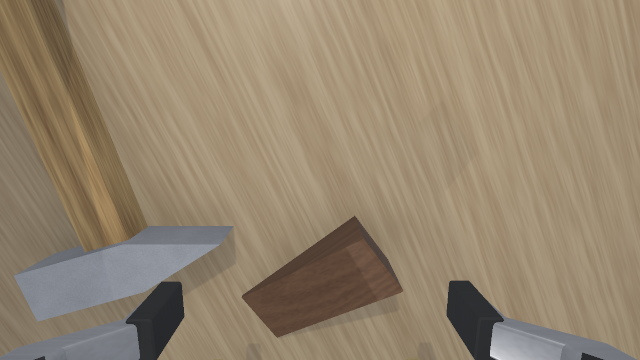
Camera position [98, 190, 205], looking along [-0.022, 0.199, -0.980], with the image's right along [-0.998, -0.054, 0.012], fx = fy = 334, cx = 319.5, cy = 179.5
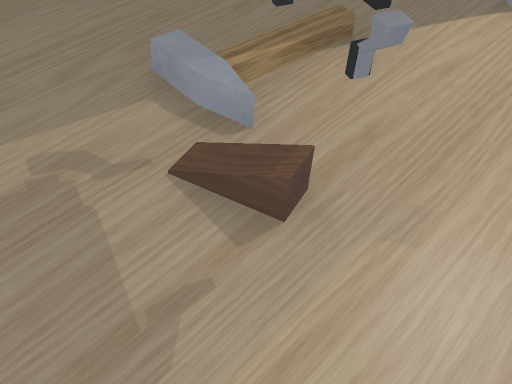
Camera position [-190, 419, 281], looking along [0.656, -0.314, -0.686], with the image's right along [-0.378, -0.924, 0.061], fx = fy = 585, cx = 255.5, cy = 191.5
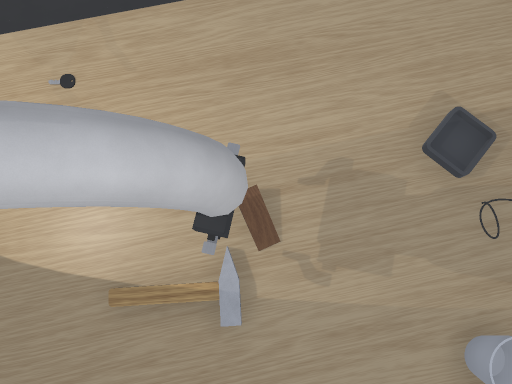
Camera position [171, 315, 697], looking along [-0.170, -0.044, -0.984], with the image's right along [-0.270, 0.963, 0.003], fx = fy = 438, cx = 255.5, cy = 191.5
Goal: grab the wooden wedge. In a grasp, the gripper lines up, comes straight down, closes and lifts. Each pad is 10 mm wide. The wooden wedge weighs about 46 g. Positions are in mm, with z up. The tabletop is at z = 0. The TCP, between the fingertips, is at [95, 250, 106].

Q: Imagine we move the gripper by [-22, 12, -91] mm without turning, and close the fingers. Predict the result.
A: It slips out as the fingers close.

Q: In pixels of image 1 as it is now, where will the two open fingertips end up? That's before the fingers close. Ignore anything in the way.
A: [279, 236] and [421, 235]

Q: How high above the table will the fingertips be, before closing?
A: 15 mm

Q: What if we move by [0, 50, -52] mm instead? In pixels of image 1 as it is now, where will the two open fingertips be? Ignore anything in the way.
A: [226, 332] and [394, 331]

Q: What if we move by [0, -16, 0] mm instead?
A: [182, 252] and [453, 251]
